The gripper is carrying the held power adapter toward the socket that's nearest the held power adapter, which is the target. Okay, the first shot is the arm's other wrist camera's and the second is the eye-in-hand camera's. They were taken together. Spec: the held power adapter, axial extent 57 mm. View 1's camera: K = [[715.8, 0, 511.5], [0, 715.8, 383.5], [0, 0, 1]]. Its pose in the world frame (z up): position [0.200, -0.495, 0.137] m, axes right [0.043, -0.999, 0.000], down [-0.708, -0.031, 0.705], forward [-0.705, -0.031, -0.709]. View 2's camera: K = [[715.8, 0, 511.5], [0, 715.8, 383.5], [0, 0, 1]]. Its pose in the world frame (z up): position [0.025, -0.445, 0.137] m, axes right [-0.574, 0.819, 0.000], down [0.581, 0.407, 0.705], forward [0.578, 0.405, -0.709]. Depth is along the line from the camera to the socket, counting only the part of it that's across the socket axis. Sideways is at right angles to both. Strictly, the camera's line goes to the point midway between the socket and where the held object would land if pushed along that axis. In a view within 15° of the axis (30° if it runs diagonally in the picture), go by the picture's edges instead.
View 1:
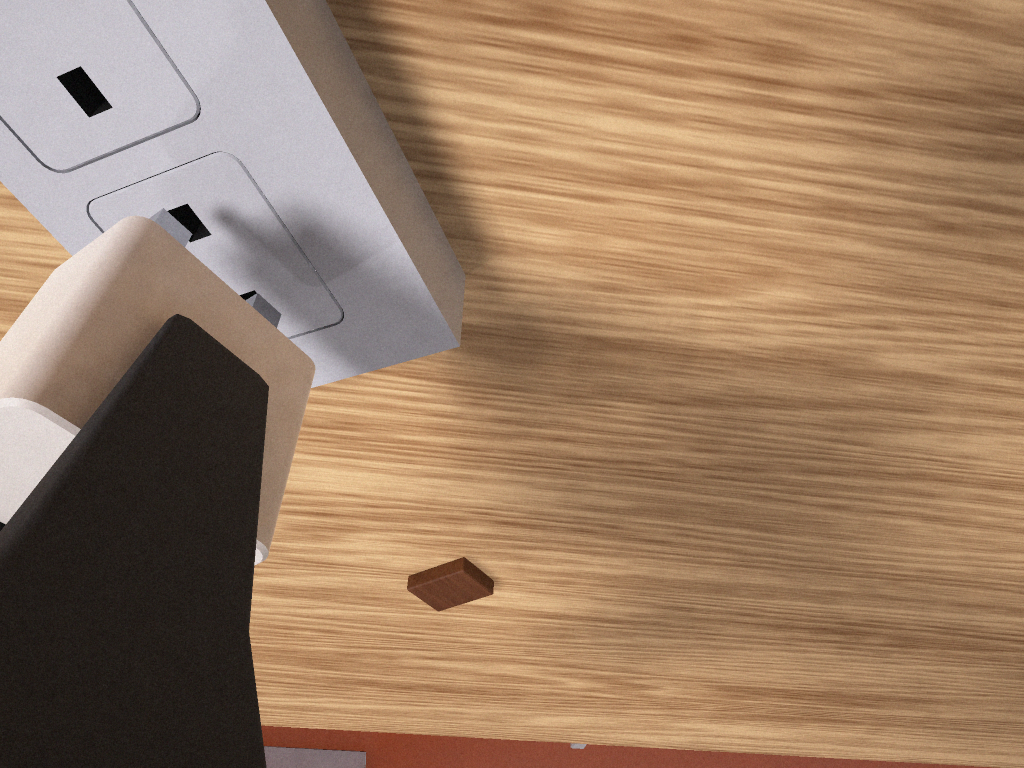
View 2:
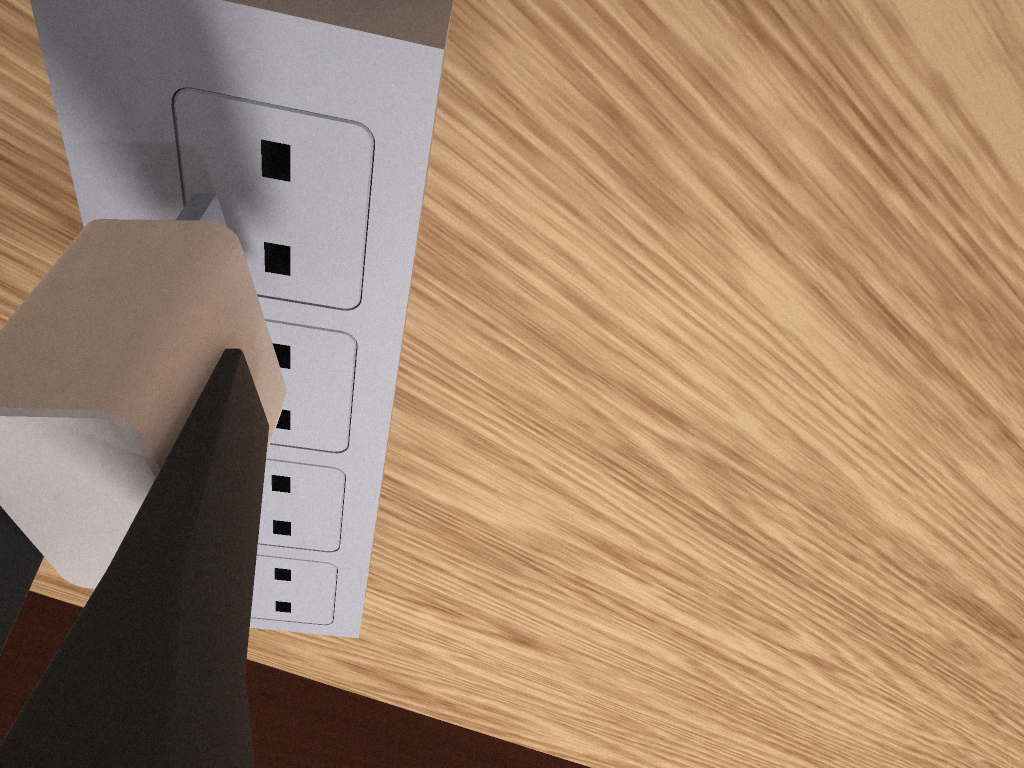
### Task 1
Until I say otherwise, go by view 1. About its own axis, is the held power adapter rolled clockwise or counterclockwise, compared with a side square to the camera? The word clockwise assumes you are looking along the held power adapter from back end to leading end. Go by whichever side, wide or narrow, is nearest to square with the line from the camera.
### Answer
Clockwise

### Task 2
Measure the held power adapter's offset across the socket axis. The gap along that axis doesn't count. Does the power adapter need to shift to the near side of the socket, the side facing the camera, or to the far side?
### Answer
far

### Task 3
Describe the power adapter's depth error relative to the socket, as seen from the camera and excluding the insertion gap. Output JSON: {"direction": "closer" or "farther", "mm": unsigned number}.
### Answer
{"direction": "closer", "mm": 8.3}

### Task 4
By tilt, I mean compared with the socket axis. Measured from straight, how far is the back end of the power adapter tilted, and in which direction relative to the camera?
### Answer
2°, toward the camera

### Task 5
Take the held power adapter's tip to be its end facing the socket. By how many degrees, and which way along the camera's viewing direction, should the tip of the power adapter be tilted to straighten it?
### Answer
2° toward the camera

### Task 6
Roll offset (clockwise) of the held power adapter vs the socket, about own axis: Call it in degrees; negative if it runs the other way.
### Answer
-12

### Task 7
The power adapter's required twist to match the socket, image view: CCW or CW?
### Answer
CW

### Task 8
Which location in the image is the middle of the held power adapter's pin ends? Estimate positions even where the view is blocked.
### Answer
(219,267)

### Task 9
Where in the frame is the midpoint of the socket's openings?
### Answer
(223,267)

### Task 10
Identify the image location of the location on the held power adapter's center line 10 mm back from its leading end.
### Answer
(204,300)

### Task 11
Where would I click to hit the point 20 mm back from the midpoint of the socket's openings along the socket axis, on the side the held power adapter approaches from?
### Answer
(192,330)

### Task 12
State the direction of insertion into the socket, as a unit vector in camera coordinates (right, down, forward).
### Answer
[0.00, -0.71, 0.71]

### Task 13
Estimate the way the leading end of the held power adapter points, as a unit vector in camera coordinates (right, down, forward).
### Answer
[-0.03, -0.69, 0.72]

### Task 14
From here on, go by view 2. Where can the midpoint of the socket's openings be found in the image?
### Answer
(276,212)

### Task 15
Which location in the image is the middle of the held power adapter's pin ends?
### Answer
(228,260)

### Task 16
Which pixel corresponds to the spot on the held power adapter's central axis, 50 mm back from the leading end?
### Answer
(115,473)

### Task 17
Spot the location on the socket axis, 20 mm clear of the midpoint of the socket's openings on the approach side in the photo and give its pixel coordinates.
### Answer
(249,274)

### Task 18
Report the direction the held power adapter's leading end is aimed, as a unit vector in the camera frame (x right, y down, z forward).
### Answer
[0.03, -0.71, 0.71]

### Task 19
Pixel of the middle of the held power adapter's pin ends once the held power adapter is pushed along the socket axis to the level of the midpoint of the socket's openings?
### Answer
(243,229)

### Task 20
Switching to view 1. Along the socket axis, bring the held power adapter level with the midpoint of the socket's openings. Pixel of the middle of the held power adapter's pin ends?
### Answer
(234,237)
